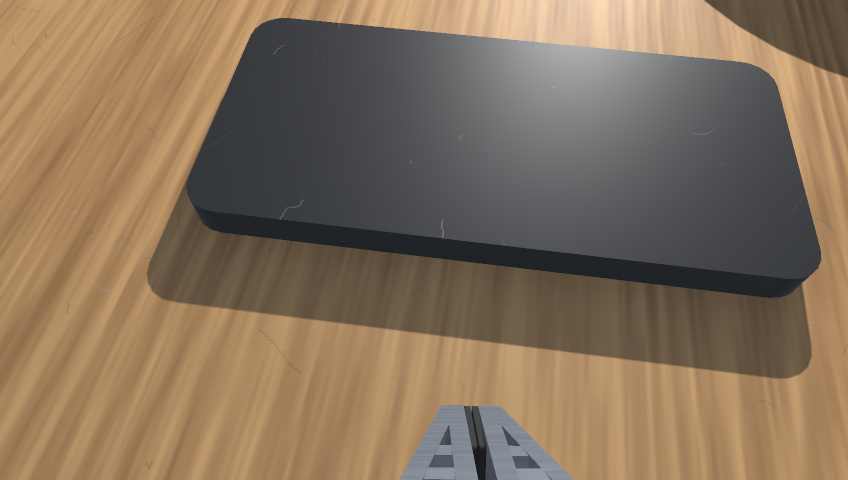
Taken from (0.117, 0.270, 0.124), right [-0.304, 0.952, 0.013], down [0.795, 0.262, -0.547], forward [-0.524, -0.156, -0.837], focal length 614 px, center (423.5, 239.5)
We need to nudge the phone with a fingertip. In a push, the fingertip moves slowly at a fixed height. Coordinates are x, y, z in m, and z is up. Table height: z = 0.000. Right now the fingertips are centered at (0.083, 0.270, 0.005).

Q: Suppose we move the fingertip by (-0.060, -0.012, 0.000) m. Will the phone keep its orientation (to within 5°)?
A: Yes
